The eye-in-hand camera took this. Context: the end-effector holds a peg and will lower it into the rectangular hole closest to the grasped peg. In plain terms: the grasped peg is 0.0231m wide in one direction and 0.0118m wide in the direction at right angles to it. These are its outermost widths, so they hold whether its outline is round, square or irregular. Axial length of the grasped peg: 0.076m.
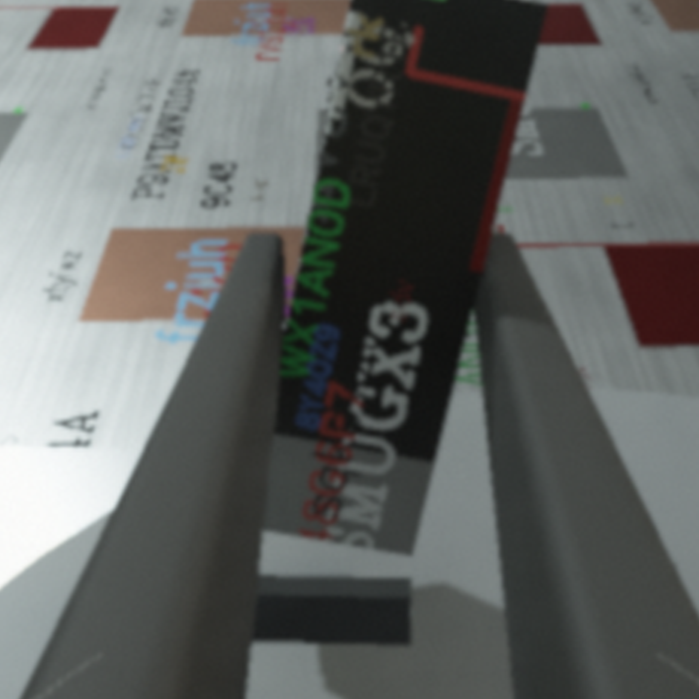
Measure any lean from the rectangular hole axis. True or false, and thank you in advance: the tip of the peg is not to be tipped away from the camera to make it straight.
False

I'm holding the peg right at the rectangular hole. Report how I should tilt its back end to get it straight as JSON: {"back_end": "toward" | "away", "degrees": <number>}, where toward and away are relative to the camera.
{"back_end": "toward", "degrees": 15.5}

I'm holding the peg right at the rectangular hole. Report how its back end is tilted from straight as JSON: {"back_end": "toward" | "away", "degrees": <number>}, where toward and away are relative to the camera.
{"back_end": "away", "degrees": 15.5}

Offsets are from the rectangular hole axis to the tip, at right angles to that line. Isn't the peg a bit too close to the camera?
No

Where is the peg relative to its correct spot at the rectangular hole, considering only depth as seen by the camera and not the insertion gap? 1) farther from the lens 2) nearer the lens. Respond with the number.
1

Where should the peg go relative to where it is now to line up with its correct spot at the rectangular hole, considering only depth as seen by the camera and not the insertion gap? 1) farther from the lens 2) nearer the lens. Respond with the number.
2

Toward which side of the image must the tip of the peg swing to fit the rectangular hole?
Right
